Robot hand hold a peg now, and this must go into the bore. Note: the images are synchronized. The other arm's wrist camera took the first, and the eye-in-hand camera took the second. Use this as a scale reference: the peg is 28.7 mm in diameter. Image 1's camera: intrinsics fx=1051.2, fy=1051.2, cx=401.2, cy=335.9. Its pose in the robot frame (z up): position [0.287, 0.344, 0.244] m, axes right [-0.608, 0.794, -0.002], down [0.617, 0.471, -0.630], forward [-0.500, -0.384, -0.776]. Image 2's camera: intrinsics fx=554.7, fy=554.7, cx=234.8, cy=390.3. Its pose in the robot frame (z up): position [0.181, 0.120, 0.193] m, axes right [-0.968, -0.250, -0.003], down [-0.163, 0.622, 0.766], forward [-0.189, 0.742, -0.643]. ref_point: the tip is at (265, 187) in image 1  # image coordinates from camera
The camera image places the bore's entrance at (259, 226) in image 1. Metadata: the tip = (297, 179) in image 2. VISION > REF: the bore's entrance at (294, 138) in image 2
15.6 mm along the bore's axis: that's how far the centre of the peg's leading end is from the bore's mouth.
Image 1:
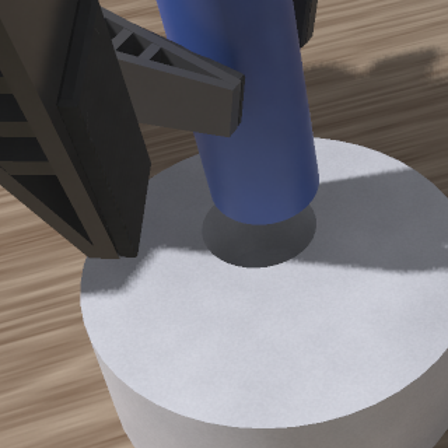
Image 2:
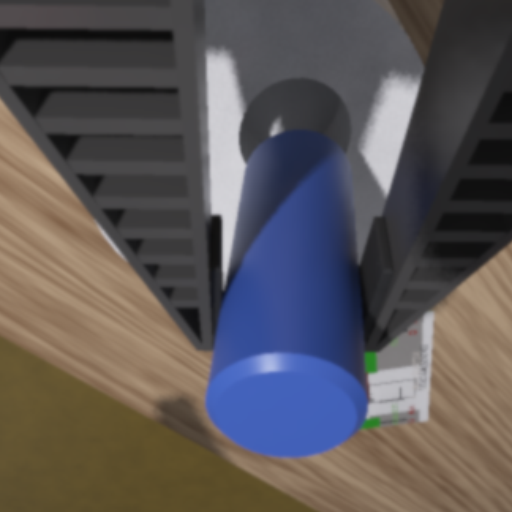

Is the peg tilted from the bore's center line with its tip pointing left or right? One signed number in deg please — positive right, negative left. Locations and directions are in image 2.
5
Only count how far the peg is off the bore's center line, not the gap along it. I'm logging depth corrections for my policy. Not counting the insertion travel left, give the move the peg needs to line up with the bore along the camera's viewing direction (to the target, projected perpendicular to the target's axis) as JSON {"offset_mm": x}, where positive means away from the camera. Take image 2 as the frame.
{"offset_mm": -3.7}
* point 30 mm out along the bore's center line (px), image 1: (246, 141)
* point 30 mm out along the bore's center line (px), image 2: (302, 195)
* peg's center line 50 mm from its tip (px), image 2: (290, 303)
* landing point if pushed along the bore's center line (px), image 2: (293, 151)
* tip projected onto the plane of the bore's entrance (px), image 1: (271, 229)
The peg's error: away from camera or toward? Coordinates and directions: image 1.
Toward the camera.
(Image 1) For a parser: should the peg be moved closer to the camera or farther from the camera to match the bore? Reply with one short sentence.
It should be moved farther from the camera.
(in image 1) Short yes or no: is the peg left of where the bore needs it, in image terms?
No
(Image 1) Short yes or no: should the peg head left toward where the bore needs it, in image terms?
Yes
